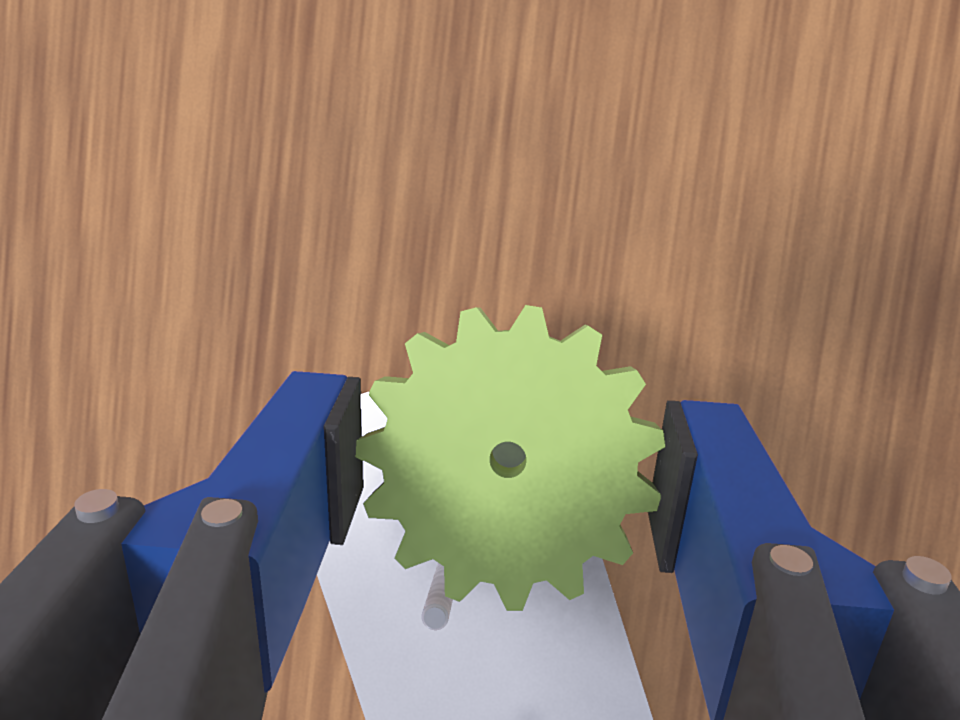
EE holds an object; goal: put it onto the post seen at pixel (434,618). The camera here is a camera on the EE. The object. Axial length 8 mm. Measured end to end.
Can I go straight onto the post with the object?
Not yet. Shift the object 7.3 mm left and 37.2 mm farther from the camera. Then guide it straight on.

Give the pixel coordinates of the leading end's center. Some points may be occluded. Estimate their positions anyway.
(509, 450)

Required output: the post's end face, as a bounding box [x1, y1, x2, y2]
[423, 607, 445, 628]

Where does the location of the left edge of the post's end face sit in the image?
(424, 615)

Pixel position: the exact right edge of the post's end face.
(445, 620)

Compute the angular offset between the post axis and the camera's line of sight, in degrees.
24

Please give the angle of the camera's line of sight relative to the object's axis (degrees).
11

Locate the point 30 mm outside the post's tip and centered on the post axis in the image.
(413, 697)

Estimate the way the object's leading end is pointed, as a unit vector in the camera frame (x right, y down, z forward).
[0.08, -0.07, 0.99]

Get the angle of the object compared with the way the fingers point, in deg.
22

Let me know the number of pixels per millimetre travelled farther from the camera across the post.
5.0

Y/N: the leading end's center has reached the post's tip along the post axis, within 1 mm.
no

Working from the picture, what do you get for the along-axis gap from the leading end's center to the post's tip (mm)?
10.6

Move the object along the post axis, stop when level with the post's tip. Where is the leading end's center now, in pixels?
(510, 439)

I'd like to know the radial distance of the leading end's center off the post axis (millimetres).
38.0
